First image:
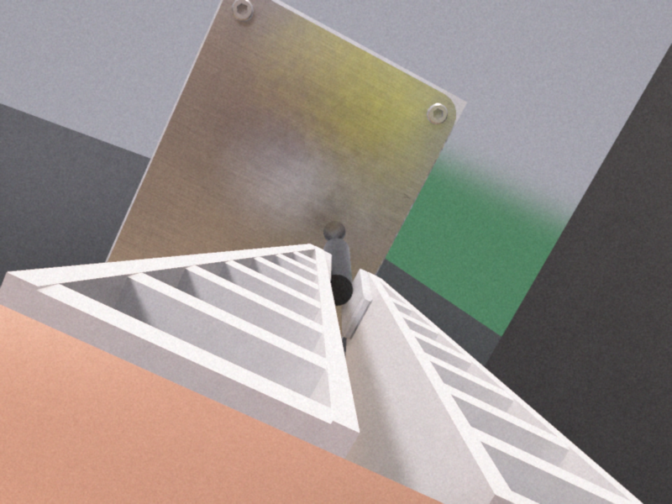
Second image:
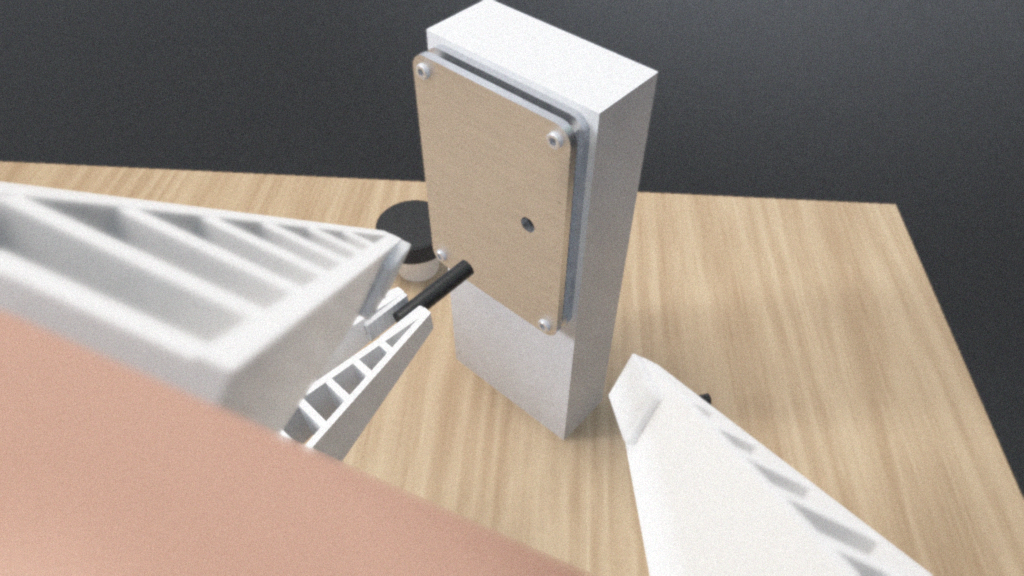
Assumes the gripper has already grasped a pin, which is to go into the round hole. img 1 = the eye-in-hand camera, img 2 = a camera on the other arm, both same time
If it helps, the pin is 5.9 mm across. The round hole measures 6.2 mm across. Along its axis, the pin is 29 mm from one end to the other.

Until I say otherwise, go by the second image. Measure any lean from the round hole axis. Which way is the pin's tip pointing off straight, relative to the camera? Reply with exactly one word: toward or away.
toward
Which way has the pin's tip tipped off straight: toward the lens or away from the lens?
Toward the lens, by 4°.
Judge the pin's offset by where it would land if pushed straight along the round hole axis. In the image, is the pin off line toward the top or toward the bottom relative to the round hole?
Toward the top
